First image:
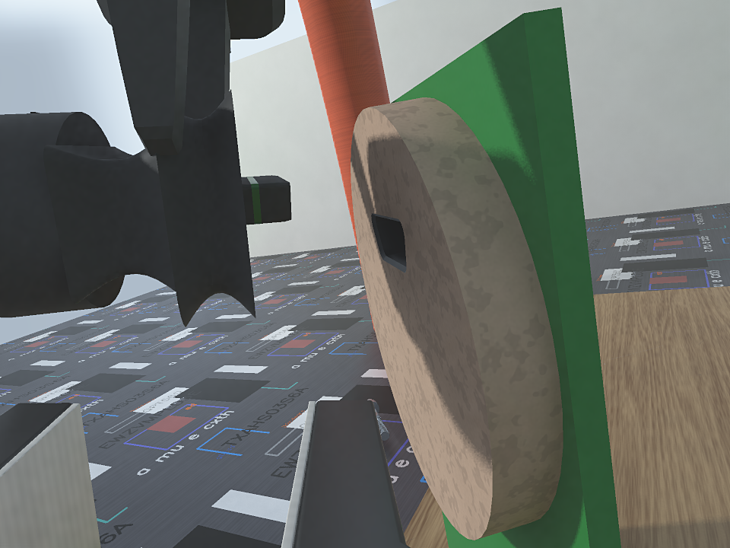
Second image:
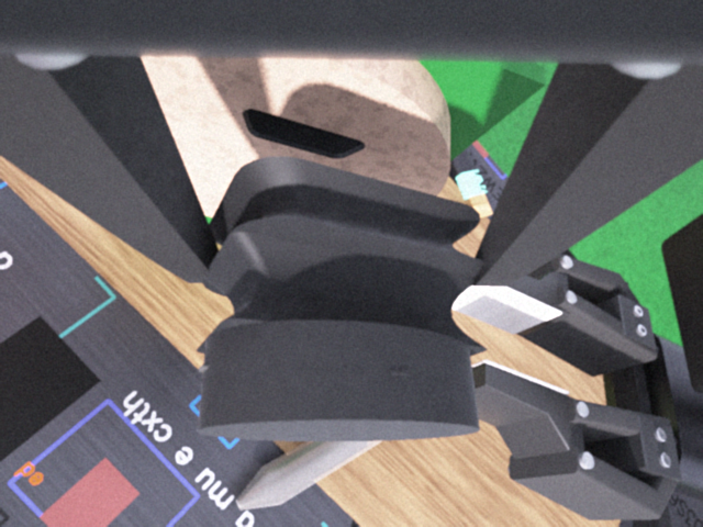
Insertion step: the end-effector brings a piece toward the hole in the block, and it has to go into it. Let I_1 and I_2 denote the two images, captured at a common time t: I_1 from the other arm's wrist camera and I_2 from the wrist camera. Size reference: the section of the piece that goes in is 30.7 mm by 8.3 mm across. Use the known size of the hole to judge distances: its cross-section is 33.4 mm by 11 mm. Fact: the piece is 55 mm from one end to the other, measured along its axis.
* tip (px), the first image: (284, 196)
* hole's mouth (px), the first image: (388, 241)
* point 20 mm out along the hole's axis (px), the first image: (310, 258)
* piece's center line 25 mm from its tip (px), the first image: (168, 205)
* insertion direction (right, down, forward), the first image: [0.96, -0.22, 0.15]
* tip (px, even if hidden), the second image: (342, 194)
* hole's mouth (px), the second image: (302, 137)
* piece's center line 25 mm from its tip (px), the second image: (344, 290)
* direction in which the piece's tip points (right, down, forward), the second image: [-0.03, -0.91, 0.41]
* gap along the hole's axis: 23.2 mm
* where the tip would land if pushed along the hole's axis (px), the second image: (348, 114)
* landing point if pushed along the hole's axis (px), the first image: (383, 176)
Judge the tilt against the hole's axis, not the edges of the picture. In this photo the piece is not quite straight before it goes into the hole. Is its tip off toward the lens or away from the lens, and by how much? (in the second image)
Away from the lens, 6°
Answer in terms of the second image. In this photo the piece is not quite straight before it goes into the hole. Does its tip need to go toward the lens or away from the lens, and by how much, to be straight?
Toward the lens, 6°
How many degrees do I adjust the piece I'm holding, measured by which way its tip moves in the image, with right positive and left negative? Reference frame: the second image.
5°
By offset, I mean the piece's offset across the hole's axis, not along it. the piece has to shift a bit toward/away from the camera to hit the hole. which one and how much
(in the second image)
away, 13.3 mm
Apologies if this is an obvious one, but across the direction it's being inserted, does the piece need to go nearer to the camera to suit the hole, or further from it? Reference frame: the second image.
further
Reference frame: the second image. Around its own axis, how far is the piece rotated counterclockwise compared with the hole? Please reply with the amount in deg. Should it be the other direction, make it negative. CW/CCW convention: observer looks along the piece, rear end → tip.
-4
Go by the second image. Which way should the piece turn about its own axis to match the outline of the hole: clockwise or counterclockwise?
counterclockwise
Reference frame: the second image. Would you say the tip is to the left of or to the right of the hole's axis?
right
